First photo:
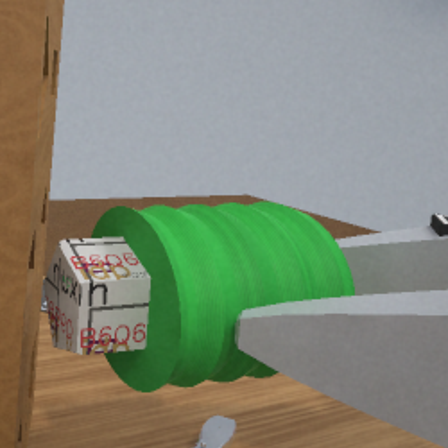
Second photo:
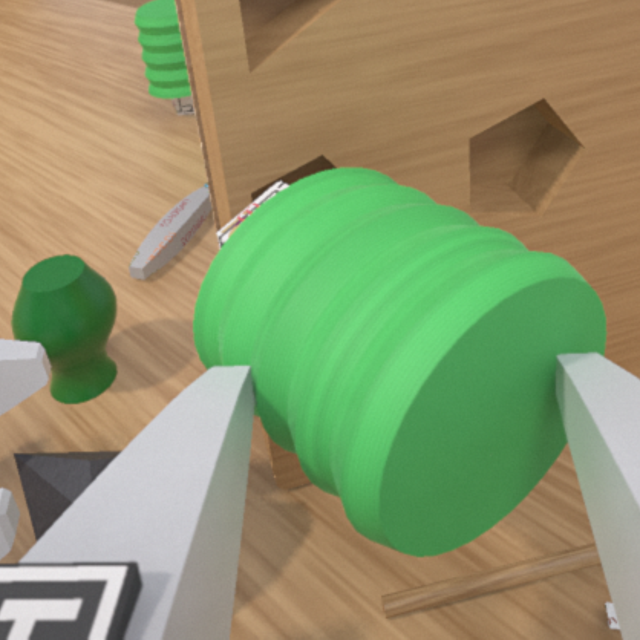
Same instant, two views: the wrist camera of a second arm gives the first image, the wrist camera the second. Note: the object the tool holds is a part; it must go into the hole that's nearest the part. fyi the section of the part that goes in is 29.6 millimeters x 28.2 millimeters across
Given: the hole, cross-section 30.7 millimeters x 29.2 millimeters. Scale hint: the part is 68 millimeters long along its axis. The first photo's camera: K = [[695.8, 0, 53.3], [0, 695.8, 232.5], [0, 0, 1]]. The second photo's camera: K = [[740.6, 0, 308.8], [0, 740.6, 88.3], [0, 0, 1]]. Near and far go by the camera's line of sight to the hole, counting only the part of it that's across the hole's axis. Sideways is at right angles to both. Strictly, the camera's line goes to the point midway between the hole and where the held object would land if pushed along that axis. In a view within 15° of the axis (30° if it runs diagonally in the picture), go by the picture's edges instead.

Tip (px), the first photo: (61, 301)
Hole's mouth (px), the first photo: (29, 286)
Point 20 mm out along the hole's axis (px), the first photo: (104, 292)
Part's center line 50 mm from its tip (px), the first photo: (233, 288)
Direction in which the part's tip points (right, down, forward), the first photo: [-0.95, 0.04, -0.32]
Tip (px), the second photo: (268, 244)
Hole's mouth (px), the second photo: (308, 214)
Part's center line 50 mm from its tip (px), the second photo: (425, 355)
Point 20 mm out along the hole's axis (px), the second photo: (332, 261)
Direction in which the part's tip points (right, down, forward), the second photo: [-0.59, -0.22, 0.78]
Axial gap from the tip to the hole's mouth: 0.0088 m
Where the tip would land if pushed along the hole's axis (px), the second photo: (260, 224)
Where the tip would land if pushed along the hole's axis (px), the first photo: (26, 298)

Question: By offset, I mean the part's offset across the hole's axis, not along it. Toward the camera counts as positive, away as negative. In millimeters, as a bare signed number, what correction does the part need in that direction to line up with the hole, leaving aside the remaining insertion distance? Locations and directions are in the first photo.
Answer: -11.4

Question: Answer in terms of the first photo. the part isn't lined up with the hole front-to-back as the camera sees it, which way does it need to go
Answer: back, away from the camera

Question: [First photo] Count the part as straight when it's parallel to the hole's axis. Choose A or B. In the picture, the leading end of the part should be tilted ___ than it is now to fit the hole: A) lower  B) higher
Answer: B

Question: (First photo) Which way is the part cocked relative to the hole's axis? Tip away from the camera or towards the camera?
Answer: Towards

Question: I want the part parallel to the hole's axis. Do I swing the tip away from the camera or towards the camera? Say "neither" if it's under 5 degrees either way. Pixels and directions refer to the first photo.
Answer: Away

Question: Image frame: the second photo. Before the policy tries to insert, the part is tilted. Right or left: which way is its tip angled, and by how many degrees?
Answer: Left, 21.1 degrees

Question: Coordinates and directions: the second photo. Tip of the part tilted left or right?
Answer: Left
